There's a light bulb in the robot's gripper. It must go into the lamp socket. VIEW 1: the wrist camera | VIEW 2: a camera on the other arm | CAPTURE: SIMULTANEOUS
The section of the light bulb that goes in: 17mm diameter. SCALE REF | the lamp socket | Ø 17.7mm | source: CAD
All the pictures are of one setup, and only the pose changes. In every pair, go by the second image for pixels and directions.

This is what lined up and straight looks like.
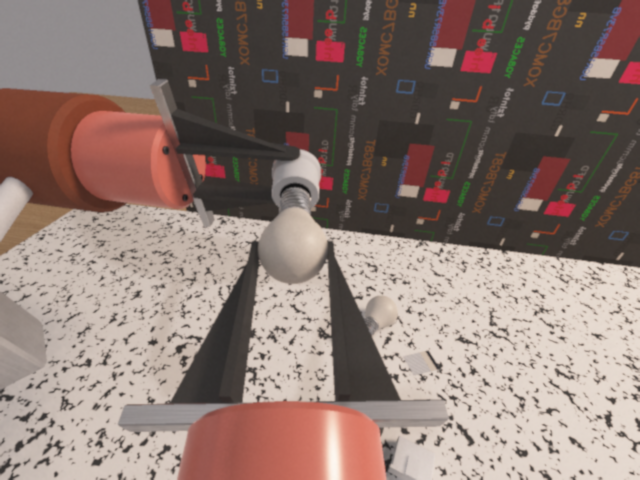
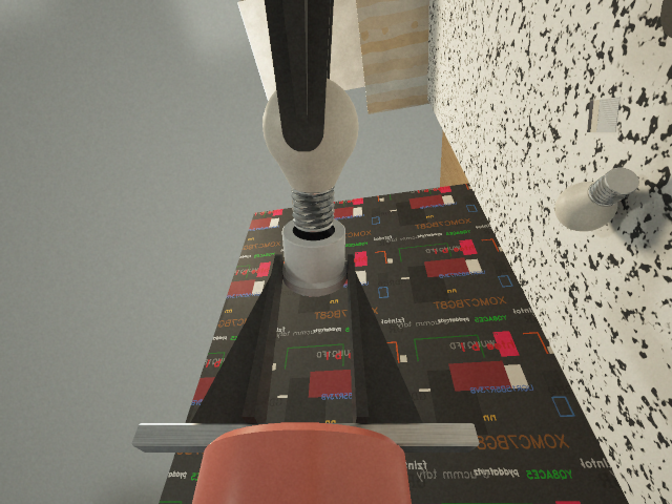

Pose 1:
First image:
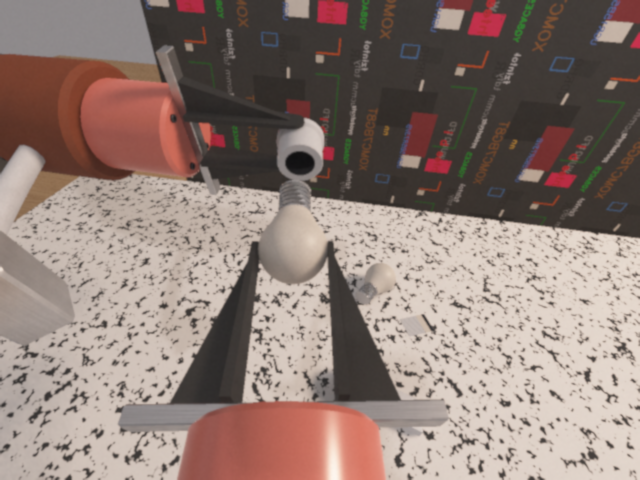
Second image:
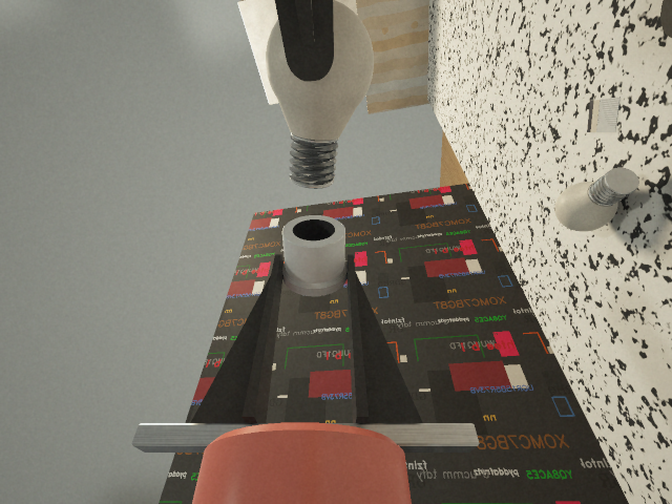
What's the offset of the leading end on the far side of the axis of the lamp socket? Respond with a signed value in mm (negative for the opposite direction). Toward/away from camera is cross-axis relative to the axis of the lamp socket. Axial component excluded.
-2.3
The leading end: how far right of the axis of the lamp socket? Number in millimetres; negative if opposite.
-0.3
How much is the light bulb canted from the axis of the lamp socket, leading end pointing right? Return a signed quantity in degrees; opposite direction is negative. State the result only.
-5.6
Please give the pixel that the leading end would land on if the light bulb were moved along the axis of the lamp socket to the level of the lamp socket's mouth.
(313, 232)
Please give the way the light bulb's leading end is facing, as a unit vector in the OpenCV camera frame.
[-0.10, 0.82, 0.57]
